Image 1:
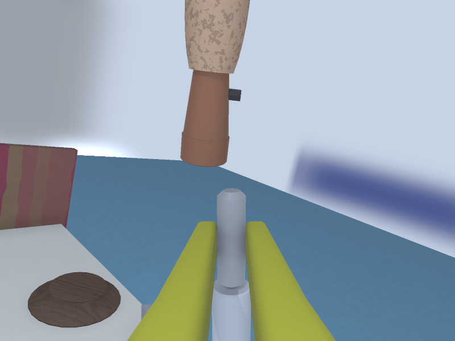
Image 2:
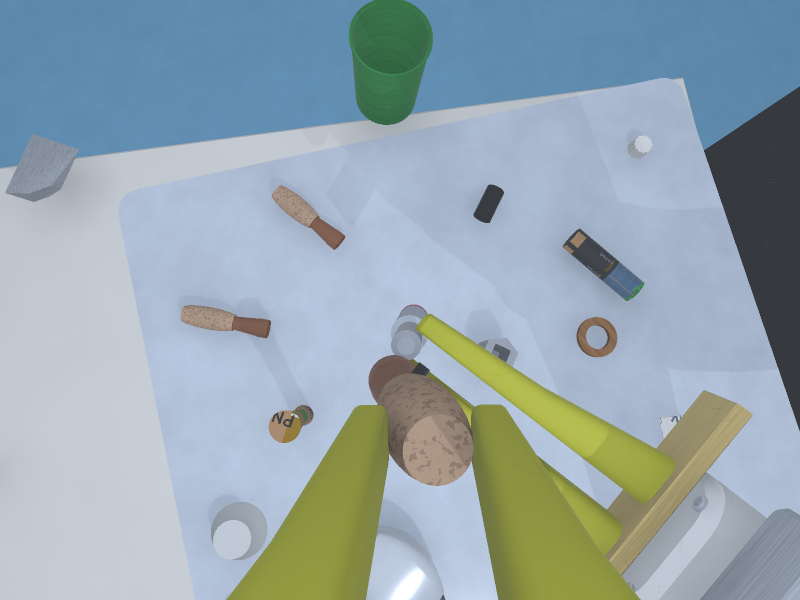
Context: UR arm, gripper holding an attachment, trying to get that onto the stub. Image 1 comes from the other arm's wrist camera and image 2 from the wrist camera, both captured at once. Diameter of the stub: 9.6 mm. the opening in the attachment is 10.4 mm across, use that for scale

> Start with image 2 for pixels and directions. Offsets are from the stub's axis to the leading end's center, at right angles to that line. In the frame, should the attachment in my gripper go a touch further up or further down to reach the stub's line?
up
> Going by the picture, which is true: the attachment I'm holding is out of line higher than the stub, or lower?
lower
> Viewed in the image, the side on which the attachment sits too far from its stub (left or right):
Left
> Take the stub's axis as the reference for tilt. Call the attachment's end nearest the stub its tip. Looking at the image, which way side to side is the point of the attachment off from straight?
Left
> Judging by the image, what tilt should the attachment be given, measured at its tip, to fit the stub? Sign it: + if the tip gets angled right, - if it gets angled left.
10°
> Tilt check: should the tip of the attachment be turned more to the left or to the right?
right
